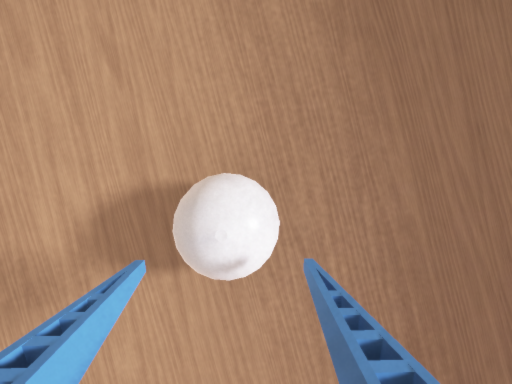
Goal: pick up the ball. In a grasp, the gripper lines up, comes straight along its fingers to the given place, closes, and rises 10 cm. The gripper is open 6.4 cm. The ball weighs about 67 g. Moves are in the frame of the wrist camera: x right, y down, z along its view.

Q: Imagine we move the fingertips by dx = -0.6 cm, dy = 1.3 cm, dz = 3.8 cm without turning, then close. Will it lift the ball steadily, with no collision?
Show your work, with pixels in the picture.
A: Open fingertips: (167, 268) and (280, 267)
Their height above the table: 3.3 cm
Way in: clear.
The fingers overlap it by 1.3 cm from their tips.
They meet a corner or a slope.
That's too steep for friction to hold.
Answer: No

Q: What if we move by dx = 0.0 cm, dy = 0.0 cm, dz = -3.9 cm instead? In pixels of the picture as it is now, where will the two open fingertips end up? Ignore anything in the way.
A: (65, 319) and (337, 314)

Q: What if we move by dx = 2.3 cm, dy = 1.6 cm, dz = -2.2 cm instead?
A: (184, 340) and (390, 336)
